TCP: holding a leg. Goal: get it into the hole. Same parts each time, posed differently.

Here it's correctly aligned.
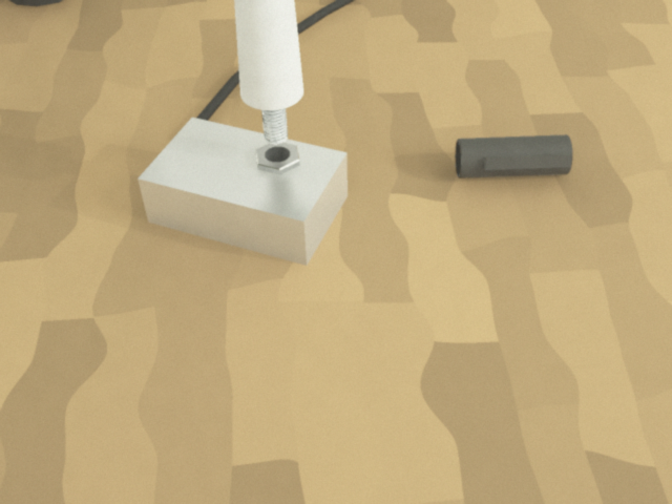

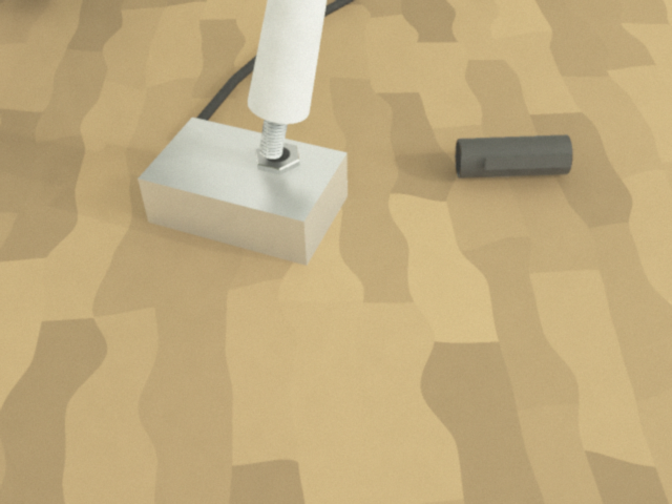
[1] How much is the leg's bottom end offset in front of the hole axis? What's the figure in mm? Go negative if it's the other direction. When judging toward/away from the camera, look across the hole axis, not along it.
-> +2.6

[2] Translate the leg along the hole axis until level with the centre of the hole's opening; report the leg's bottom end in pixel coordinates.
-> (270, 158)

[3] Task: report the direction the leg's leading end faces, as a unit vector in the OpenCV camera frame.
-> [-0.20, 0.75, 0.63]

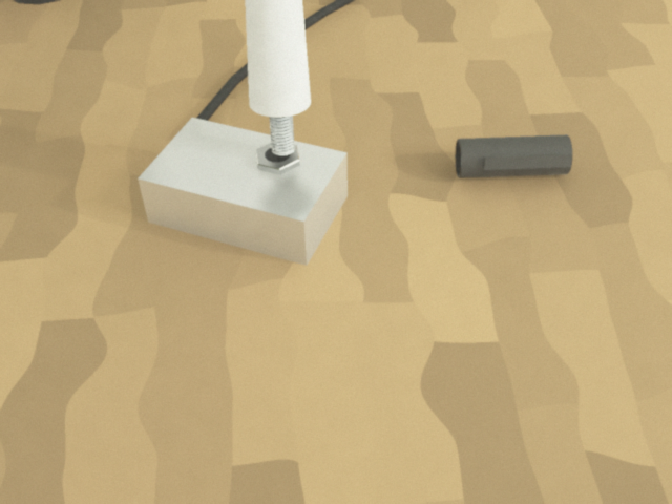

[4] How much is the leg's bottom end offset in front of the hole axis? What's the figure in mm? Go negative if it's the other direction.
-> -0.5

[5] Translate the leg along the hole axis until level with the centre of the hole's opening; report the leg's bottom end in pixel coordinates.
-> (283, 153)

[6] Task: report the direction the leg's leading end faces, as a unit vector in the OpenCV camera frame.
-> [0.01, 0.79, 0.61]

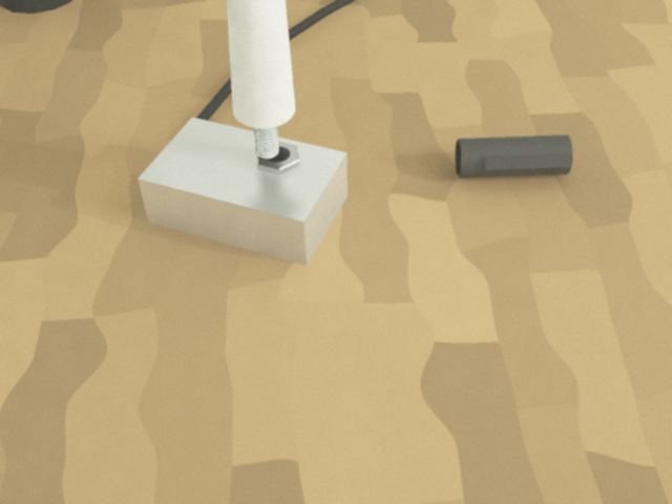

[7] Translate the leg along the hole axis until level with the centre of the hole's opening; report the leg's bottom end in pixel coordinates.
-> (267, 154)

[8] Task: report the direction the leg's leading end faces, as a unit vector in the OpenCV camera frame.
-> [0.00, 0.68, 0.74]

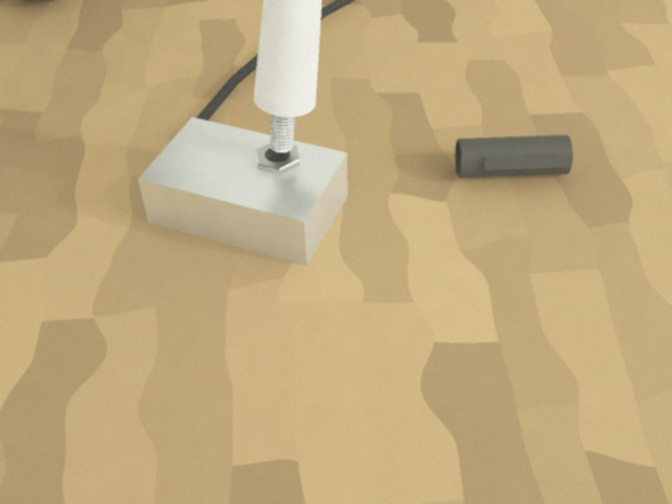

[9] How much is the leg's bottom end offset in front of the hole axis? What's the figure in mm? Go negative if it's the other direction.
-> -1.0

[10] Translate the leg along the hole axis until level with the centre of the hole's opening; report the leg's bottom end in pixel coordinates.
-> (281, 152)

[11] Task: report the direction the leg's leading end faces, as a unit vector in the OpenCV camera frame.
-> [-0.11, 0.75, 0.65]

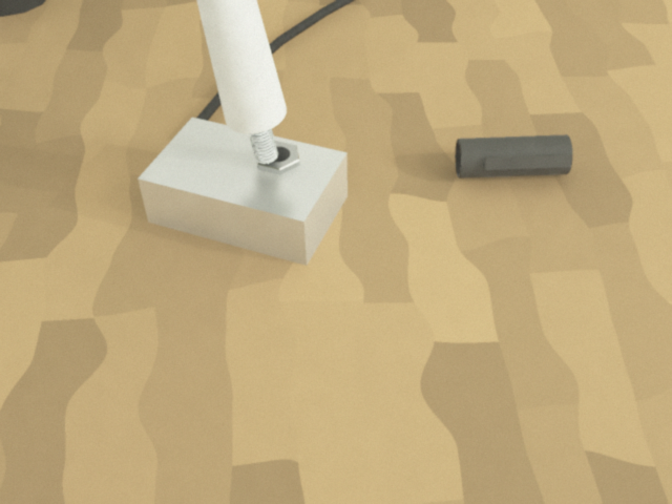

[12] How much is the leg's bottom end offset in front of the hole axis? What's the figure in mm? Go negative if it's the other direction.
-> +1.9

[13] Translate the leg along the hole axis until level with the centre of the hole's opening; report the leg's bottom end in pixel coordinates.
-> (266, 157)

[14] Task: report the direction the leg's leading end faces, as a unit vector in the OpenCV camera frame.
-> [0.13, 0.68, 0.72]
